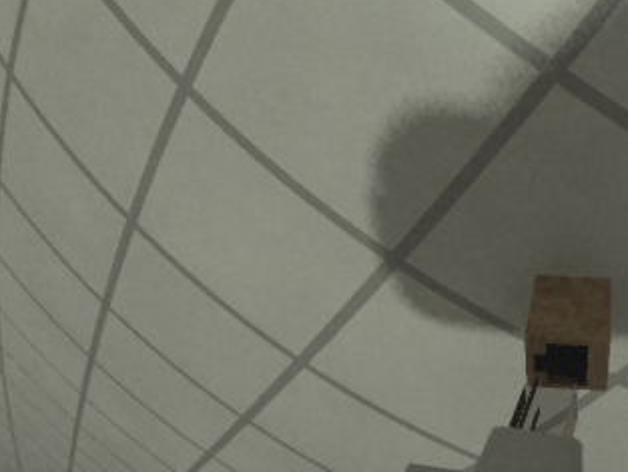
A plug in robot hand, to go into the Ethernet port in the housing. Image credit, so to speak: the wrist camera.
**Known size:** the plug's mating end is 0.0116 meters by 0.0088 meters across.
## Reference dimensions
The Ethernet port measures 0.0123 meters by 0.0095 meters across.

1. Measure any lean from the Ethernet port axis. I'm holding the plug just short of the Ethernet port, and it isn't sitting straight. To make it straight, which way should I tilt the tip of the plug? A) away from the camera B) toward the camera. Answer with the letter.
B
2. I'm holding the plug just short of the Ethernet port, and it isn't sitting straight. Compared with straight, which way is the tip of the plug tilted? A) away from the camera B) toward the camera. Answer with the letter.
A
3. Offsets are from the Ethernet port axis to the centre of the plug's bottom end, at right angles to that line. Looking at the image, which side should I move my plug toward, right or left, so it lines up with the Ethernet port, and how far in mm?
Right, 1.0 mm
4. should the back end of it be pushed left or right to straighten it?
right
